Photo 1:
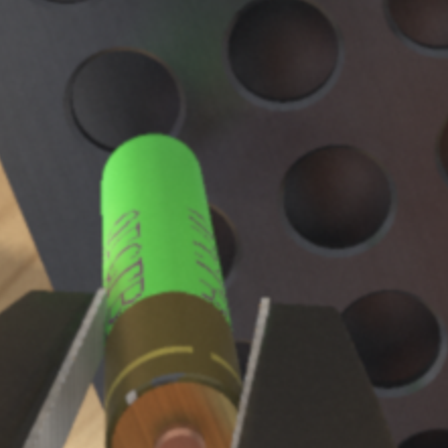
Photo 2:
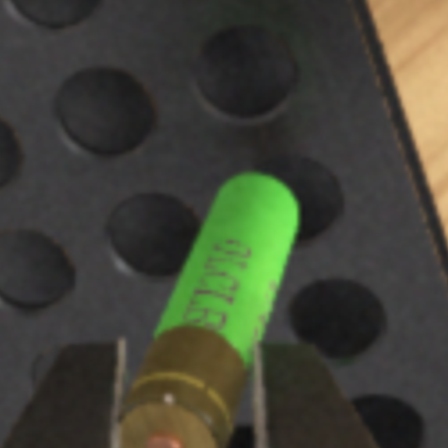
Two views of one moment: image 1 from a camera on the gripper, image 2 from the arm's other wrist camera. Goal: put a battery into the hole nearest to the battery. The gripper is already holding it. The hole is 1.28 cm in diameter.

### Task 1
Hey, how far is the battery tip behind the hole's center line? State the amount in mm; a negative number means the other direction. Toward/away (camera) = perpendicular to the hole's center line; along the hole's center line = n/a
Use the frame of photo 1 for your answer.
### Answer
3.2

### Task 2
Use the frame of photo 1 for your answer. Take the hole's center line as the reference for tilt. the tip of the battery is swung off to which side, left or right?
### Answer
left

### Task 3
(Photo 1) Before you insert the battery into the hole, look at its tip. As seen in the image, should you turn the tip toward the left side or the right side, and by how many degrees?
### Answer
The right side, 8.1 degrees
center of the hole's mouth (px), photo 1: [124, 105]
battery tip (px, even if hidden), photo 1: [152, 179]
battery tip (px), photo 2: [257, 210]
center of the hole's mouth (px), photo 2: [291, 202]
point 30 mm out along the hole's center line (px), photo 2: [285, 341]
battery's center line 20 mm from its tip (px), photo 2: [222, 300]
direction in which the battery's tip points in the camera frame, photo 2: [0.24, -0.29, 0.93]
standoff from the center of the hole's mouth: 10.0 mm
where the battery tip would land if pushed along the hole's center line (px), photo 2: [260, 171]
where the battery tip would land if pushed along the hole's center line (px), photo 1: [160, 142]

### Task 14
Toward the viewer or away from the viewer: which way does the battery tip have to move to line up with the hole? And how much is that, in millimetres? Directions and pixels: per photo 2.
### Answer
4.4 mm away

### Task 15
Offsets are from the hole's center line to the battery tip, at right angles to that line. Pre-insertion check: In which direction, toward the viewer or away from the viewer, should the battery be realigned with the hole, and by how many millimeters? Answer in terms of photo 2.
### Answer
Away from the viewer, 4.4 mm
